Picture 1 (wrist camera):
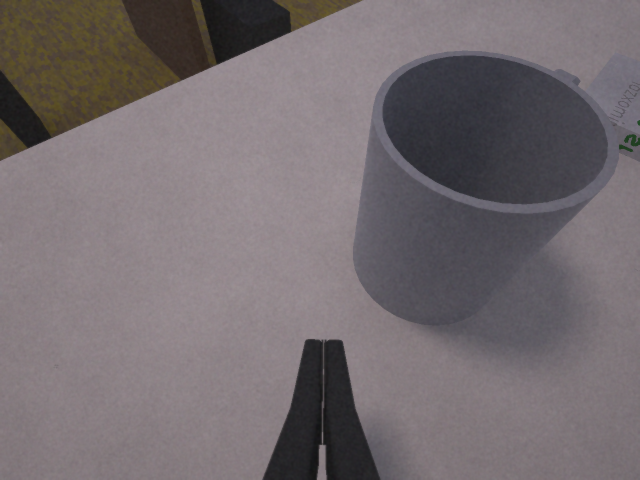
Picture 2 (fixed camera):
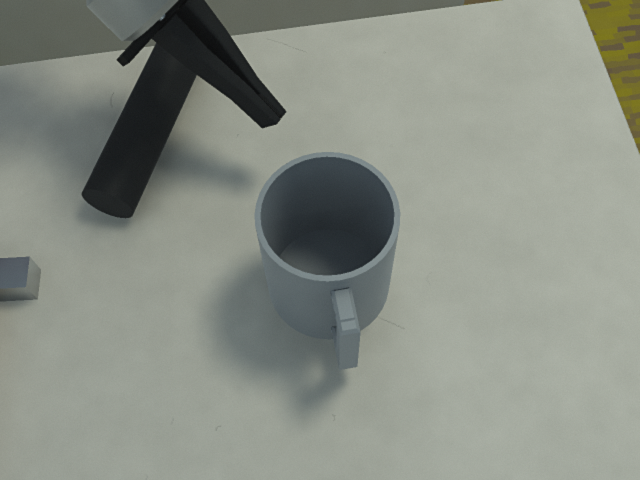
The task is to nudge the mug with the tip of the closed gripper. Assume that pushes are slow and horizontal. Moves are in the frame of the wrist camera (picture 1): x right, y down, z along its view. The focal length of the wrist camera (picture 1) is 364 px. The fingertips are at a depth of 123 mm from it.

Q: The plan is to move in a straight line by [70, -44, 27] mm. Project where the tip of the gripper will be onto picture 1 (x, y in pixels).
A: [493, 238]

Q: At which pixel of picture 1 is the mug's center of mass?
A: [451, 207]

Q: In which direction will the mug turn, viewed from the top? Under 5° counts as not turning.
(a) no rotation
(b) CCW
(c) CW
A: b
